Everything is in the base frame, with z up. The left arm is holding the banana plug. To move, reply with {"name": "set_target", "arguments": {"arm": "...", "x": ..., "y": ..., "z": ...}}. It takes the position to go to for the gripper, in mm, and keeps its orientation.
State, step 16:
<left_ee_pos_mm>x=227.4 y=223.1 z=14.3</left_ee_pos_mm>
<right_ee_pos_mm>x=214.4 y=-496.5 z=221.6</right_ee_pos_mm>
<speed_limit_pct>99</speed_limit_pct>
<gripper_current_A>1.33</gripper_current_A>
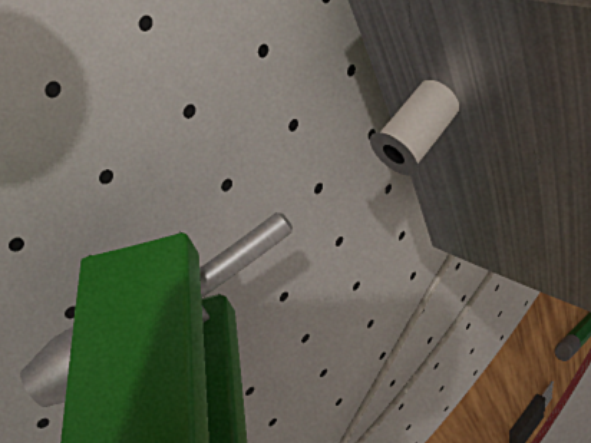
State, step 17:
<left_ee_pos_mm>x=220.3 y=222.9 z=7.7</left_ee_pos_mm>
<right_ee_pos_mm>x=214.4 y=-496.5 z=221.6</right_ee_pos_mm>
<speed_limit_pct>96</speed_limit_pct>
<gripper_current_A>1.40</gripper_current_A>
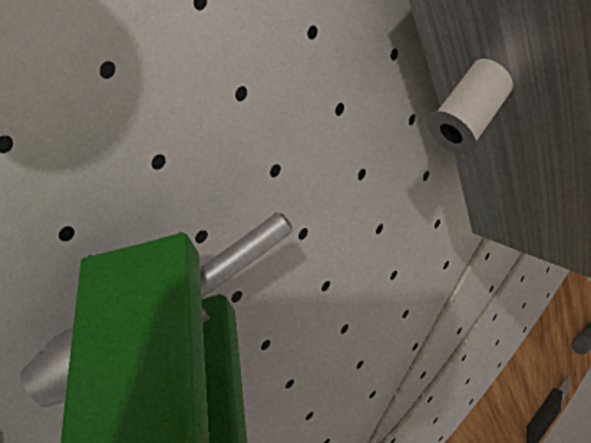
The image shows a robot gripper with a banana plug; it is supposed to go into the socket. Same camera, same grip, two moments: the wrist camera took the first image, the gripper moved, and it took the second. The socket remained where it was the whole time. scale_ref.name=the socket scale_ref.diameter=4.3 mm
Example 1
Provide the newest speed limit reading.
96%
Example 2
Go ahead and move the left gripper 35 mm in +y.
{"name": "set_target", "arguments": {"arm": "left", "x": 220.3, "y": 257.9, "z": 7.7}}
